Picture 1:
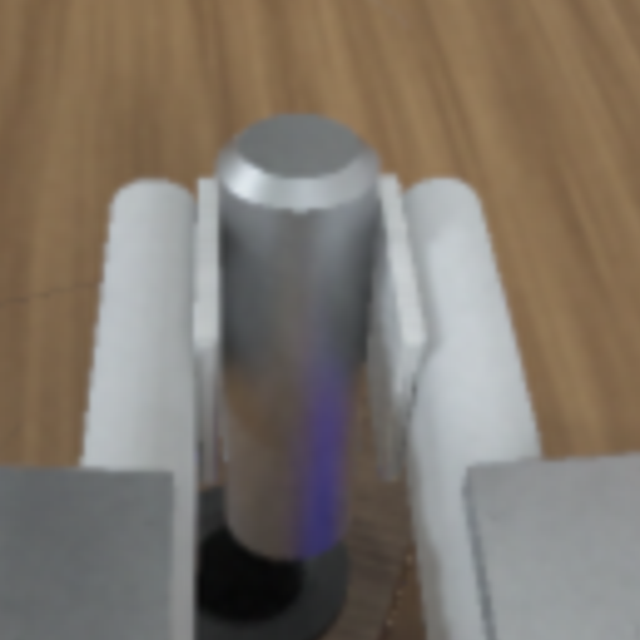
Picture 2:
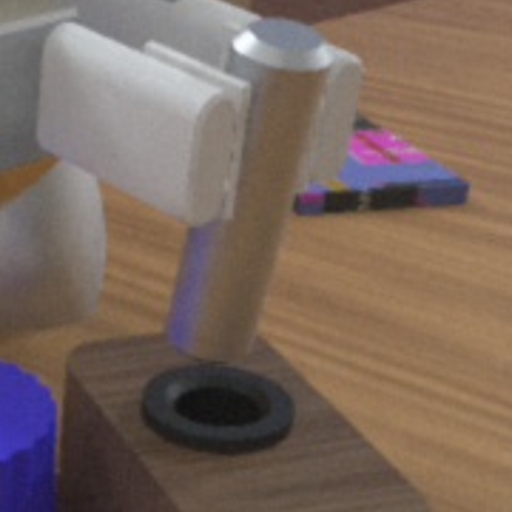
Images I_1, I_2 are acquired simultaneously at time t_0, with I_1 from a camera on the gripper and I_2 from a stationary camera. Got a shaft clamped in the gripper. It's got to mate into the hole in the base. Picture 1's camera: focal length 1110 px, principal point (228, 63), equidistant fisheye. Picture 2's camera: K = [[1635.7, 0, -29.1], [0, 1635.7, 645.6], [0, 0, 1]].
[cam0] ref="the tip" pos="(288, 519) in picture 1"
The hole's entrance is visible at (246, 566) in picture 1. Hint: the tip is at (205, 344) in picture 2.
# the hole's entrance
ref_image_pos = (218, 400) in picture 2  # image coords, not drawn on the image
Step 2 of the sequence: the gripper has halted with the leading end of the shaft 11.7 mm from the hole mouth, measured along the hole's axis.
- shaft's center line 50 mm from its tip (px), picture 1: (298, 160)
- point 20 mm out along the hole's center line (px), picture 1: (246, 482)
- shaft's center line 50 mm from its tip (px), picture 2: (283, 45)
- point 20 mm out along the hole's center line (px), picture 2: (233, 290)
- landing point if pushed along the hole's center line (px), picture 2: (197, 408)
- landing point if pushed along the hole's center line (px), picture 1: (286, 566)
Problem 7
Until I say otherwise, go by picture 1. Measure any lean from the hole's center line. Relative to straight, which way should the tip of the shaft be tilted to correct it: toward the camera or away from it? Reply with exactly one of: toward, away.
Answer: away
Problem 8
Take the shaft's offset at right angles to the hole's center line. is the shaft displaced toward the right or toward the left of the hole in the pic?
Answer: toward the right
